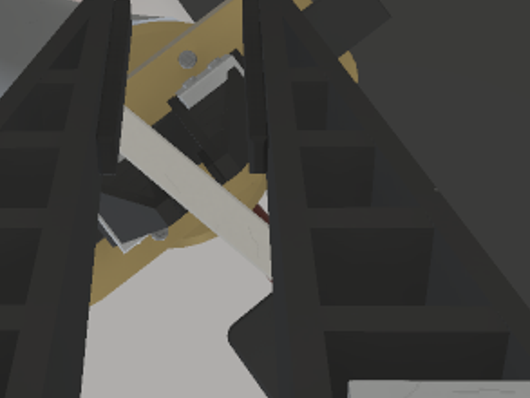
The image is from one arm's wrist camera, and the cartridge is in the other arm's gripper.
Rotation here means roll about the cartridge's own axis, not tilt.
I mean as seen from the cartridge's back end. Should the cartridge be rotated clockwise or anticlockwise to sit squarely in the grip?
anticlockwise
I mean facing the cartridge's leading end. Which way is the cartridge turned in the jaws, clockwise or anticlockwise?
anticlockwise
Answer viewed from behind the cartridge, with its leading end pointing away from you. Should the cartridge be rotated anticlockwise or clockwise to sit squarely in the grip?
anticlockwise
